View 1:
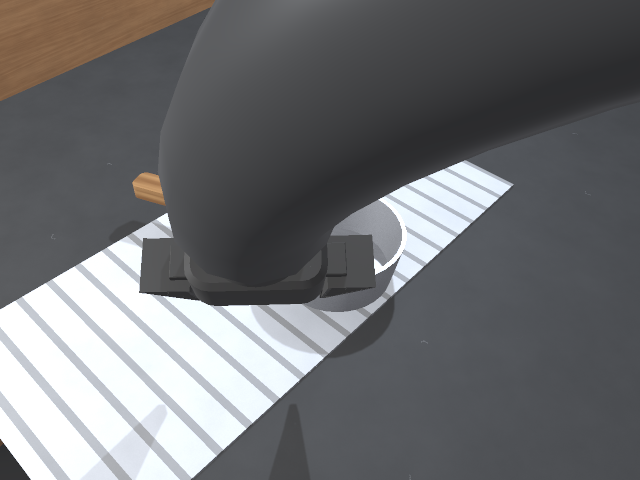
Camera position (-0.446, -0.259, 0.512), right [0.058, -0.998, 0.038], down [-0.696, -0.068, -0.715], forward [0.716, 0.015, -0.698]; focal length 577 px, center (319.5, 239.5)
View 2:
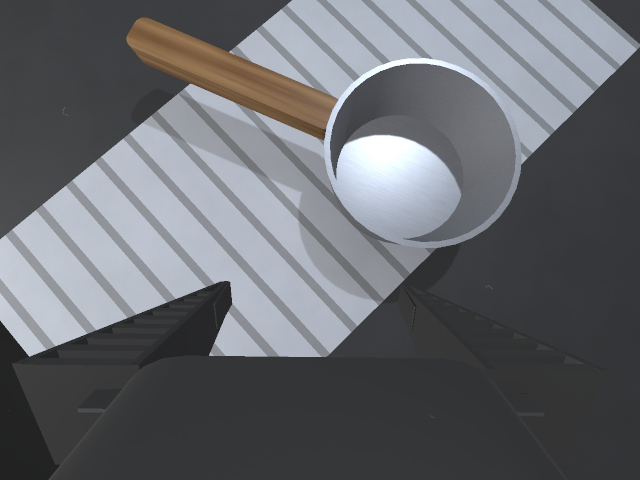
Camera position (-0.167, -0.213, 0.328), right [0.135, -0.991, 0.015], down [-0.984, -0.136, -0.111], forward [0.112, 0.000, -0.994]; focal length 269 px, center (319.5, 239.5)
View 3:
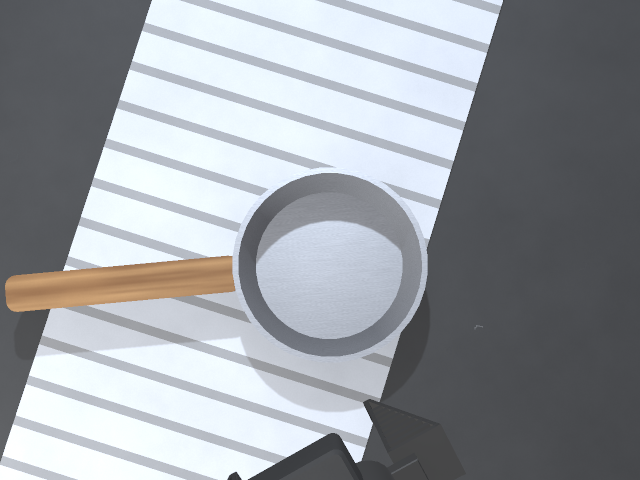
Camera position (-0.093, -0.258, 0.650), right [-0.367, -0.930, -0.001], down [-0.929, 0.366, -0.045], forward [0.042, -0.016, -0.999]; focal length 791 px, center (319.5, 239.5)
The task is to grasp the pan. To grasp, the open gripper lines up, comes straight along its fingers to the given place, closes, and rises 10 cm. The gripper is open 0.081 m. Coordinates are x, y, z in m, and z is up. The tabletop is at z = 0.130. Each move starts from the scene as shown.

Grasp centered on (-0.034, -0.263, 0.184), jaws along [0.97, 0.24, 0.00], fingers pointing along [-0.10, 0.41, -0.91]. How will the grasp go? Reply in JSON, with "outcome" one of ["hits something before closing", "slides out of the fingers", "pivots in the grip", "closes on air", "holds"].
{"outcome": "closes on air"}

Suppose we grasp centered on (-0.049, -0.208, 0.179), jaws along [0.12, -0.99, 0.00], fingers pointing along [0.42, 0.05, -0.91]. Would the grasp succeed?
No.
